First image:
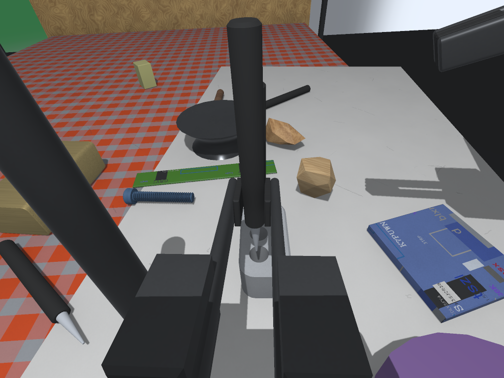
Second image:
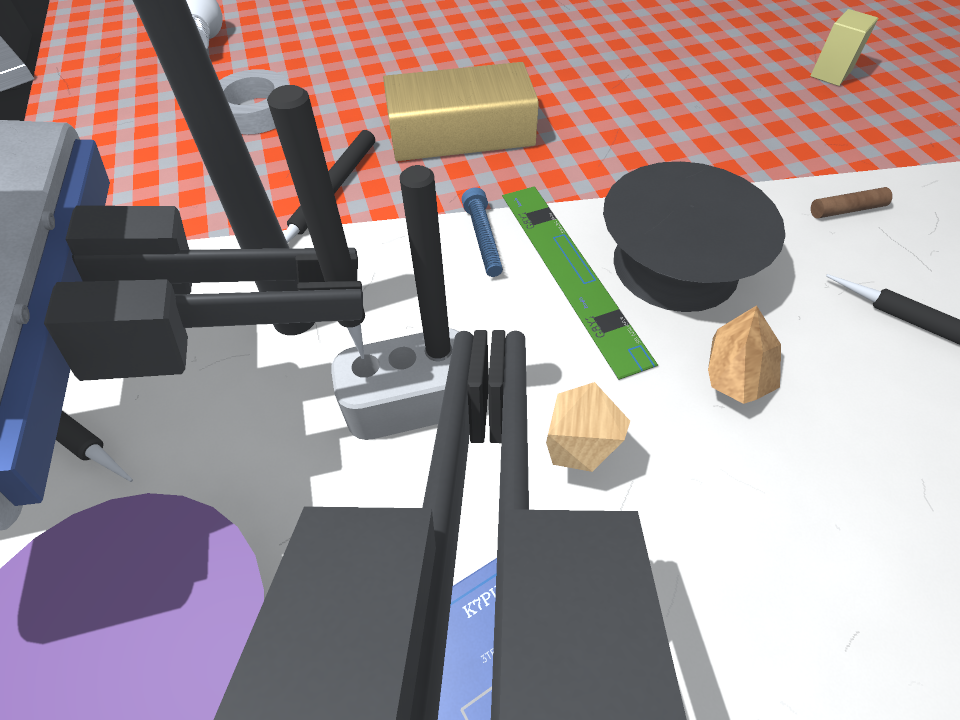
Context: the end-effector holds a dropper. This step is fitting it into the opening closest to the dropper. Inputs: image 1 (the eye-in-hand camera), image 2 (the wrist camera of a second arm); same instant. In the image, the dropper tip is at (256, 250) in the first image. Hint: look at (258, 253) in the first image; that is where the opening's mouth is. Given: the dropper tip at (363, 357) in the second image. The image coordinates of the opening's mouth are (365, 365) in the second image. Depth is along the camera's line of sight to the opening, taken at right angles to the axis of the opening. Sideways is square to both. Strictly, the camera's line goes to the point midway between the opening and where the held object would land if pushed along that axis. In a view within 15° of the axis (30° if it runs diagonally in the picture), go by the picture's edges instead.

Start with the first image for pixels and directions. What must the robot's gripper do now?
It's lined up and straight, so guide it straight in.
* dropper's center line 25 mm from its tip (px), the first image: (254, 218)
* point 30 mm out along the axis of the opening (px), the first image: (257, 216)
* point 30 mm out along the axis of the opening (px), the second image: (349, 313)
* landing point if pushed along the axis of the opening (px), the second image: (364, 363)
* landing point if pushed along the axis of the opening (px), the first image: (256, 254)
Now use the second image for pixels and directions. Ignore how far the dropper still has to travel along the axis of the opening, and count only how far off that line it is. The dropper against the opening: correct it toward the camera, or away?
toward the camera
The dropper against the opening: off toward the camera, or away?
away
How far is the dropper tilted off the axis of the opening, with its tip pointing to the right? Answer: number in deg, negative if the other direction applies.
-1
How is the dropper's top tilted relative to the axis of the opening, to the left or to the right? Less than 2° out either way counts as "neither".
neither
